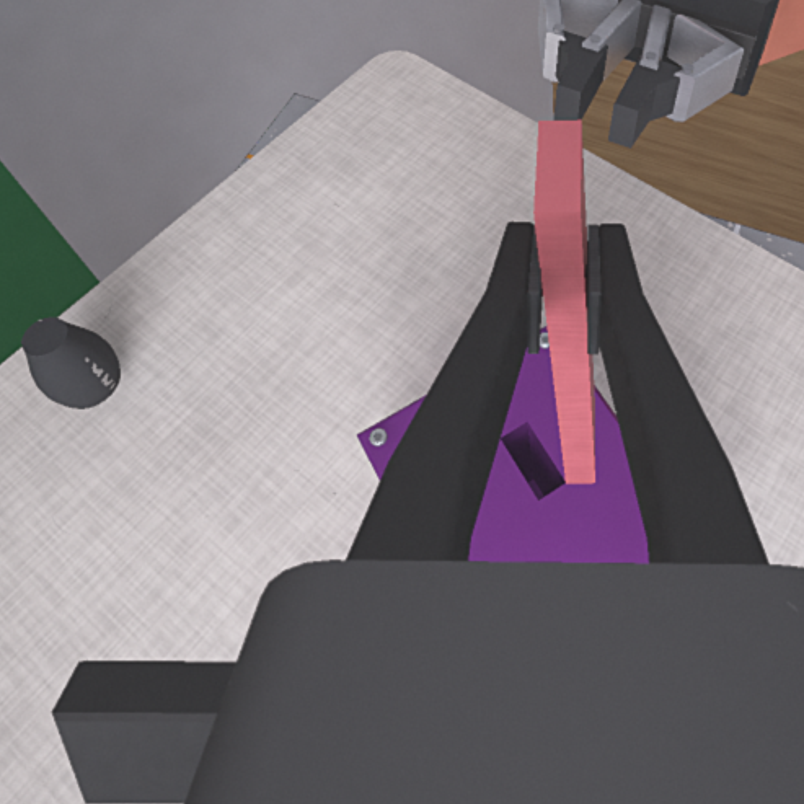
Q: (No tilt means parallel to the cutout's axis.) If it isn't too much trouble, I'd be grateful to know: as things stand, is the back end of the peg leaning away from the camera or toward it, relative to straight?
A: Away
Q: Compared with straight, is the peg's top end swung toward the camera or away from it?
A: The top end is swung away from the camera.
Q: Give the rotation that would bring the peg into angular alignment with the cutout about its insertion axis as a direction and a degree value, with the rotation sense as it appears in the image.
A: anticlockwise 33.5 deg
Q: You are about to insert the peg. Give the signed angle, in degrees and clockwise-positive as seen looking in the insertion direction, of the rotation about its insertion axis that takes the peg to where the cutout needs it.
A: -33.5°
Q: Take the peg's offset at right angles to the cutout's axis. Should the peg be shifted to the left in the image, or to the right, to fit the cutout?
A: It should be shifted to the left.
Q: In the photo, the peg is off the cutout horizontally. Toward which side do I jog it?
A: The left side
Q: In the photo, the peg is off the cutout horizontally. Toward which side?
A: The right side
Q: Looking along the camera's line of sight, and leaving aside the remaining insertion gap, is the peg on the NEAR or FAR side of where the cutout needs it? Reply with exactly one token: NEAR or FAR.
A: NEAR
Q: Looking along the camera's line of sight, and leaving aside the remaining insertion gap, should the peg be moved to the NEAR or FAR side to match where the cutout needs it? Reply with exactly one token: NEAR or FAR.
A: FAR
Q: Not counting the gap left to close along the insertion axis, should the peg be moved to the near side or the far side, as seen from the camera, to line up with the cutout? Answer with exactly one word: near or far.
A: far
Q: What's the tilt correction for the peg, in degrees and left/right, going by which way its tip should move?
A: 2.0° left
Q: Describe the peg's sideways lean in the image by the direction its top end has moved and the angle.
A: Left, 2.0°
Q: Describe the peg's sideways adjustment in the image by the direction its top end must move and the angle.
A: Right, 2.0°
